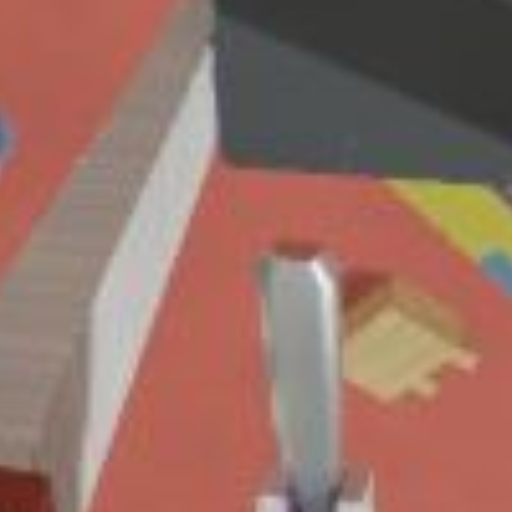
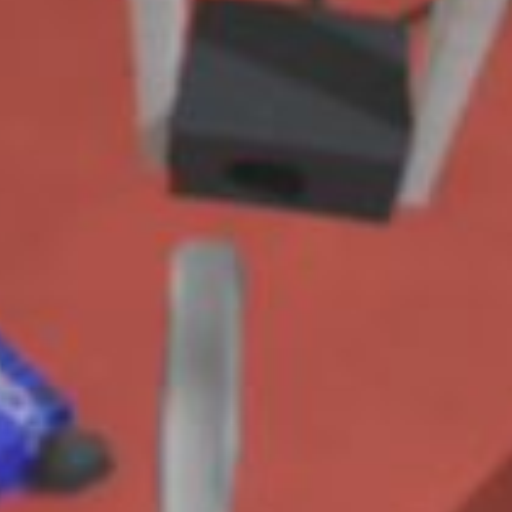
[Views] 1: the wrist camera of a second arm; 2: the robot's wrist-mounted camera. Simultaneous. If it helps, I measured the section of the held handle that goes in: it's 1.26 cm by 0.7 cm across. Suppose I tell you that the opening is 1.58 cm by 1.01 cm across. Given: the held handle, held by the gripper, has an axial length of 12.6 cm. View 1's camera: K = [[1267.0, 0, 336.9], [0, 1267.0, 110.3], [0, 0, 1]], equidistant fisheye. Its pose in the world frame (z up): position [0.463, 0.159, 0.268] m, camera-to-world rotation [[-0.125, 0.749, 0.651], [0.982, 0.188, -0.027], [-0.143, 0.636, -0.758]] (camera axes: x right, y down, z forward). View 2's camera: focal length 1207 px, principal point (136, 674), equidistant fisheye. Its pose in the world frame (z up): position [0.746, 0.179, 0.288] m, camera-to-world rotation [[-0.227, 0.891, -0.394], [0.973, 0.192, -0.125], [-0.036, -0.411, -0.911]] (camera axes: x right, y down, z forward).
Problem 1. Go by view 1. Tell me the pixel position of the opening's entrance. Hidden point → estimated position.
(361, 124)
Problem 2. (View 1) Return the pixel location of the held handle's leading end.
(296, 249)
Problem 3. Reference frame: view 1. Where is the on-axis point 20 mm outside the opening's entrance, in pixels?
(356, 222)
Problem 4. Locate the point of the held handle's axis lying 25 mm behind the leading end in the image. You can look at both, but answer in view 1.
(304, 354)
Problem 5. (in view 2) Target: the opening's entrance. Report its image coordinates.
(264, 181)
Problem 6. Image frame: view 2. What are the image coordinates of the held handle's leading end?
(208, 244)
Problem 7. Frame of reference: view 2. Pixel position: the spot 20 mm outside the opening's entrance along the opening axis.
(256, 259)
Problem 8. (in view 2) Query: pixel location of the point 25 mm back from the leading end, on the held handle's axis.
(201, 356)
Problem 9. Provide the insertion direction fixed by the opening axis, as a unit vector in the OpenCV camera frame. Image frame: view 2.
[0.13, -0.92, 0.37]
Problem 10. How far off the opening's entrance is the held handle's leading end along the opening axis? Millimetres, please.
22 mm
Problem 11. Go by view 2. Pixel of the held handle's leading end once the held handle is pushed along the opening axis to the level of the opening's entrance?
(219, 158)
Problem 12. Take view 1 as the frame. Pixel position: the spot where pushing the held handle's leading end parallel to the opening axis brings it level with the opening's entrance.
(296, 142)
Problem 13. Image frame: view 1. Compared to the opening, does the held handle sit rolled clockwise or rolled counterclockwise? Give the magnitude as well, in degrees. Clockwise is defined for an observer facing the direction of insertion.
Counterclockwise, 2°
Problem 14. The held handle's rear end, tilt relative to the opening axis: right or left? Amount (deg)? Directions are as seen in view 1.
Right, 3°
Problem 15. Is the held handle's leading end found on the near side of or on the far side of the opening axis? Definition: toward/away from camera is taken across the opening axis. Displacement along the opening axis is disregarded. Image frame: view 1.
Near side
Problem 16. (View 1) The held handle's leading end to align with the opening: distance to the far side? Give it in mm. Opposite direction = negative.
4
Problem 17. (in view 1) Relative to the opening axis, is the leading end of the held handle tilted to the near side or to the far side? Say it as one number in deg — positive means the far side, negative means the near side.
2
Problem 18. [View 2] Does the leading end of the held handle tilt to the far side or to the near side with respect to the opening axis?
Far side
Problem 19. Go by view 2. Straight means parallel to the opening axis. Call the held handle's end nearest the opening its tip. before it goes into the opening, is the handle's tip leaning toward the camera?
no
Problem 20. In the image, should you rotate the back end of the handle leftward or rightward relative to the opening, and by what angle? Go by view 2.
Leftward, 3°
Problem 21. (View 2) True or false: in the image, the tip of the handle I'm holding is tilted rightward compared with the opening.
False
